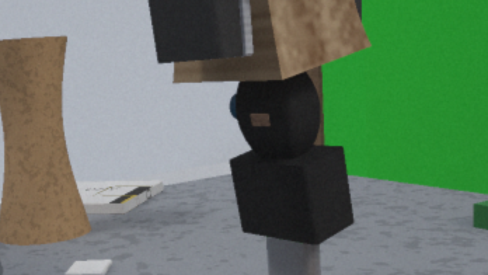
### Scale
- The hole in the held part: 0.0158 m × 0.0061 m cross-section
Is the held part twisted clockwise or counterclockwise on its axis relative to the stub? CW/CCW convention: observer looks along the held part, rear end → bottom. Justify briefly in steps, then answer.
Across its bottom, its midline runs from (260, 221) to (337, 234)
Matched to the stub, that would run from (258, 223) to (339, 232)
So it's rolled about 4° clockwise
Final answer: Clockwise
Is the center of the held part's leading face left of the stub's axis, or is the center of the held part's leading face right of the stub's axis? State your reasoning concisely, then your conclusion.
Bottom at (296, 227), stub at (292, 238)
Gap along the axis ≈ 3.8 mm
Pushed straight on, it lands at (297, 242)
Its miss has a component of 5.0 px right
Scale that way ≈ 3.96 px/mm
Offset = 5.0 / 3.96 = 1.3 mm
Final answer: Right
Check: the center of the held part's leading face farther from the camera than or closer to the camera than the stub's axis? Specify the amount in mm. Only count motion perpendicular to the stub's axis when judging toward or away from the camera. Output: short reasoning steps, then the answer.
Bottom at (296, 227), stub at (292, 238)
Gap along the axis ≈ 3.8 mm
Pushed straight on, it lands at (297, 242)
Its miss has a component of 4.2 px closer to the camera
Scale that way ≈ 0.99 px/mm
Offset = 4.2 / 0.99 = 4.2 mm
Final answer: 4.2 mm closer
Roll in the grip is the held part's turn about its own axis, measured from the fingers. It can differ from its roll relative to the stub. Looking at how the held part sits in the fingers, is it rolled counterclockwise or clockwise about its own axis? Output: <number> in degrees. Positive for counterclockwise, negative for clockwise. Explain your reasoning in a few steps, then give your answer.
Across its bottom, its midline runs from (260, 221) to (337, 234)
Square in the fingers, that would run from (258, 223) to (339, 232)
So it's rolled about 4° clockwise
Final answer: -4
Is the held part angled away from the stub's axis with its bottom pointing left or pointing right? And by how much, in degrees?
7 degrees right
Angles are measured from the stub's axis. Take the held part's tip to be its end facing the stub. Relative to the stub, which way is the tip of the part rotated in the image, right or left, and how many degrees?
Right, 7 degrees
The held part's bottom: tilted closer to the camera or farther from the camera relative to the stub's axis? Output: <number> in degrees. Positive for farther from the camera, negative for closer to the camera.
7
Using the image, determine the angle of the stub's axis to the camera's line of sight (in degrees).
76
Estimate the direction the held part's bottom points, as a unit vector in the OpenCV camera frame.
[0.20, 0.94, 0.29]
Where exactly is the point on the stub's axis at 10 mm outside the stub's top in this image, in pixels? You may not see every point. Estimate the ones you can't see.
(290, 200)
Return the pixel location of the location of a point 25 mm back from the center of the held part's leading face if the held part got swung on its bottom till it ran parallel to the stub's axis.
(292, 128)
